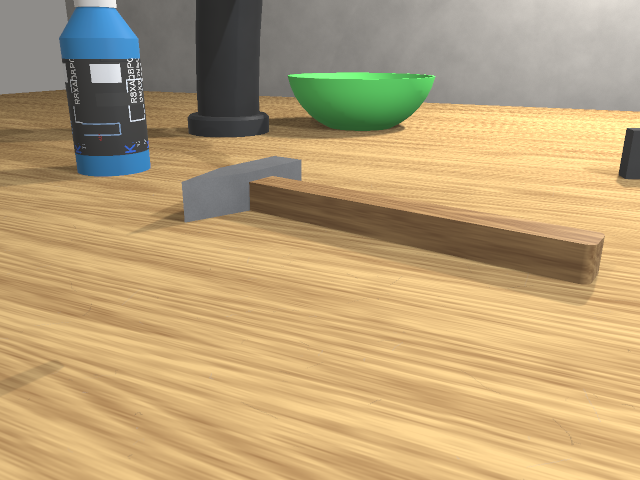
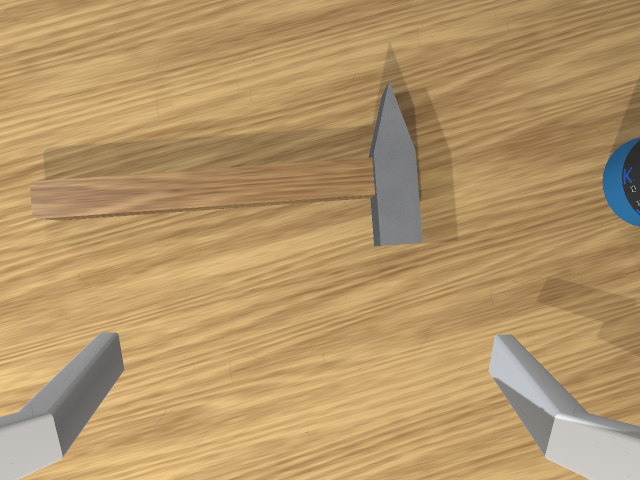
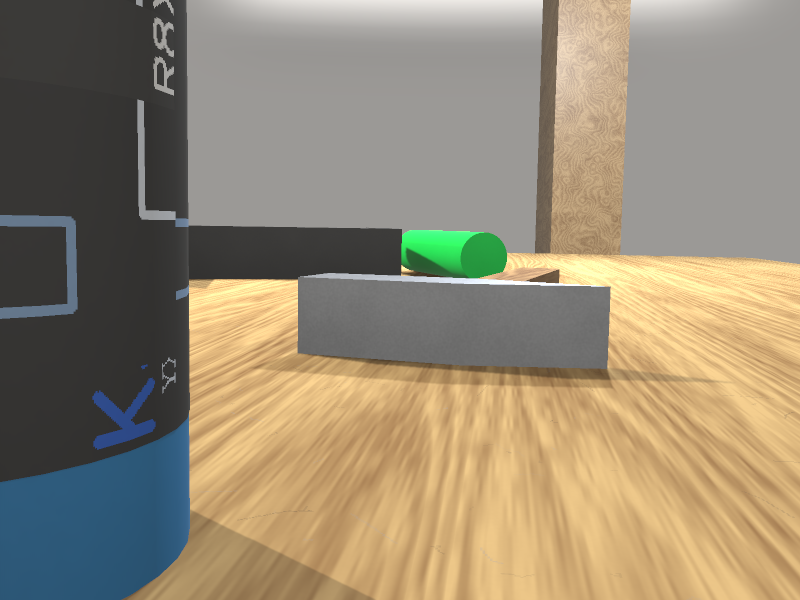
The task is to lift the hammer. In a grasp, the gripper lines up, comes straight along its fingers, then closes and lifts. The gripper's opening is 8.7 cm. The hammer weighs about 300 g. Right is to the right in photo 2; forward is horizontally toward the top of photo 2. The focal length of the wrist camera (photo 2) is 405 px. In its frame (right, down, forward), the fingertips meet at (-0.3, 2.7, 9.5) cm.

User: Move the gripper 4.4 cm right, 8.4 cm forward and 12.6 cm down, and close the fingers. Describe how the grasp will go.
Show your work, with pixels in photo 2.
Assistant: Open fingertips: (310, 137) and (467, 140)
Their height above the table: 1.3 cm
Way in: clear.
The fingers overlap it by 1.2 cm from their tips.
Width at the pads: 2.1 cm
Once gripped, the pads press on it about 15° from head-on.
Weight: about 300 g
Center of mass: (369, 182)
The pads can hold that.
Answer: It's held firmly, and lifts cleanly.

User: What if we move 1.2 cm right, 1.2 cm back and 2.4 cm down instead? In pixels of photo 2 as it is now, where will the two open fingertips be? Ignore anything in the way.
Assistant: (202, 373) and (496, 374)

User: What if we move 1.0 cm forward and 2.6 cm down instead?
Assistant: (162, 294) and (451, 296)

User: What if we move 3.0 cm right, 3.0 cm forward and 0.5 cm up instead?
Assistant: (246, 224) and (626, 229)
